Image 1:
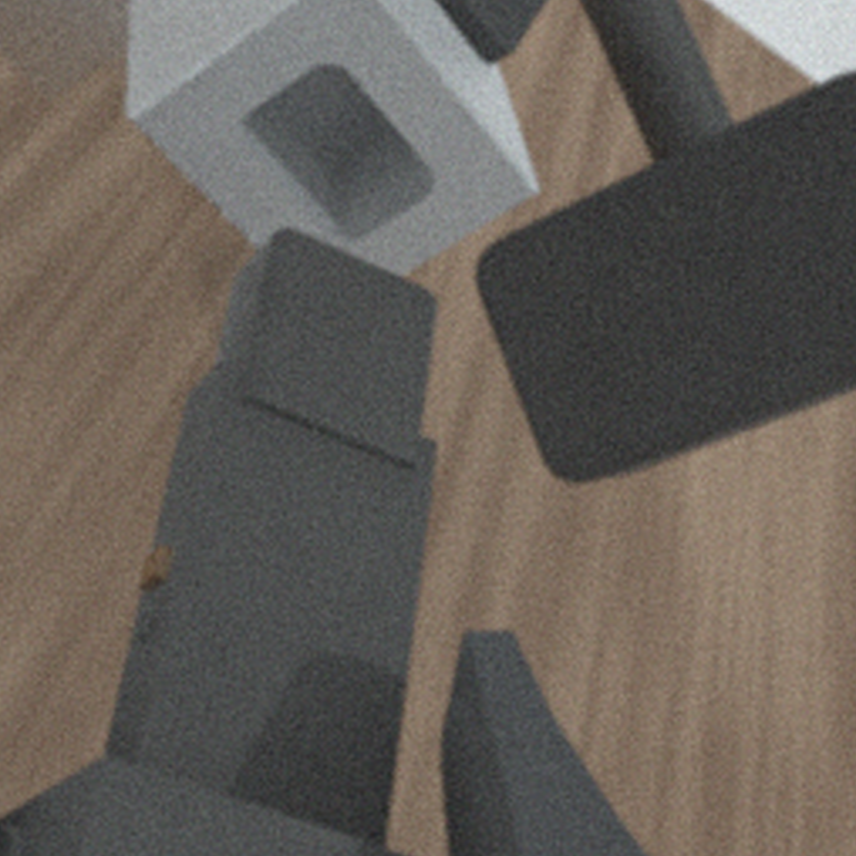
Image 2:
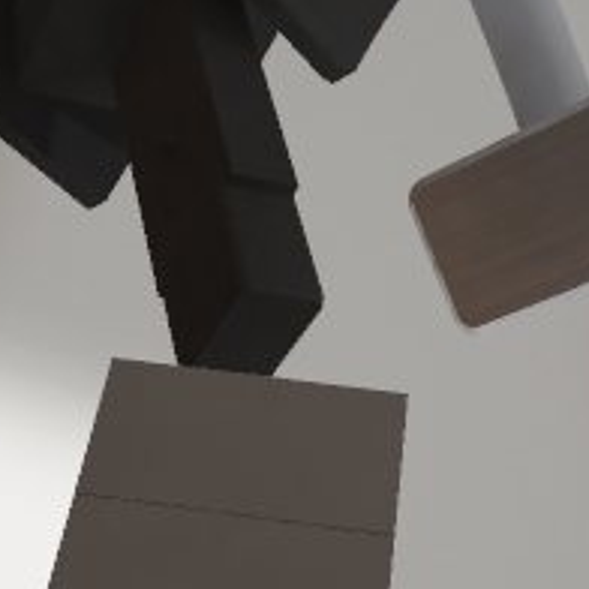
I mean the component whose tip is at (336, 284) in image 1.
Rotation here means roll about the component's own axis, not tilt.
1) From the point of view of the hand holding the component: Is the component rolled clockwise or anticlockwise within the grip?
Clockwise

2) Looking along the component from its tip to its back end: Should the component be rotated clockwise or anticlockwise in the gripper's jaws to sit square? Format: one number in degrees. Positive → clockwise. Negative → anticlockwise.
+25

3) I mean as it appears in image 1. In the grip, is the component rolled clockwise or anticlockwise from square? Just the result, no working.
Clockwise

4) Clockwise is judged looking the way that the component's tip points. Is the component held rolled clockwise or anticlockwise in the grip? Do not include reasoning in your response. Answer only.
Clockwise
